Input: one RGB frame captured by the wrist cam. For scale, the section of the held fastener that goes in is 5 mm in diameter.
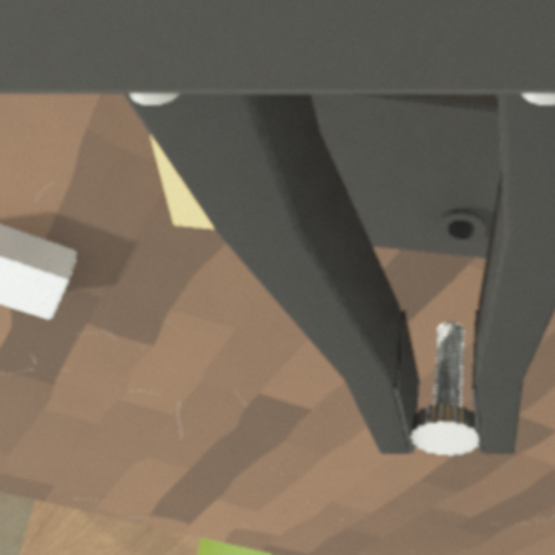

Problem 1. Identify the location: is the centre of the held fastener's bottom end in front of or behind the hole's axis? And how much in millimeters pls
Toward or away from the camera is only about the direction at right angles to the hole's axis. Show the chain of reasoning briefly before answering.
Leading end at (451, 329), hole at (461, 229)
Gap along the axis ≈ 19.4 mm
Pushed straight in, it lands at (456, 247)
Its miss has a component of 18.2 px away from the viewer
Scale that way ≈ 3.38 px/mm
Offset = 18.2 / 3.38 = 5.4 mm
So: Behind, 5.4 mm

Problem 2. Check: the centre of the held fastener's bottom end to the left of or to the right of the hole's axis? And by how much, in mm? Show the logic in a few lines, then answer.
Leading end at (451, 329), hole at (461, 229)
Gap along the axis ≈ 19.4 mm
Pushed straight in, it lands at (456, 247)
Its miss has a component of 4.6 px to the left
Scale that way ≈ 5.19 px/mm
Offset = 4.6 / 5.19 = 0.9 mm
So: Left, 0.9 mm

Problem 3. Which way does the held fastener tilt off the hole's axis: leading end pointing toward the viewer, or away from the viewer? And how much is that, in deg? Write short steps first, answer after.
Leading end at (451, 329)
20 mm back along its center line: (446, 423)
If it were straight, that would be at (445, 423)
The difference has a component of 0.2 px toward the viewer
At about 2.77 px/mm, that's 0.2 / 2.77 = 0.1 mm
Its back end leans asin(0.1 / 20) = 0° that way
So: 0 degrees

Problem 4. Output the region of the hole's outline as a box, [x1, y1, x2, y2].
[447, 220, 476, 239]

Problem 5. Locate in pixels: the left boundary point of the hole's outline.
(447, 228)

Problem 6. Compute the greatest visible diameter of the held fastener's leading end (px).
26 px

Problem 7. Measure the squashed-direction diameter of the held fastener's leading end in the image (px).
15 px

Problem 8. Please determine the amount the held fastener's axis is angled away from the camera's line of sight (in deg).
55 degrees

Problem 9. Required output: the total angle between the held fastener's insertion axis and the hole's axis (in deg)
0 degrees
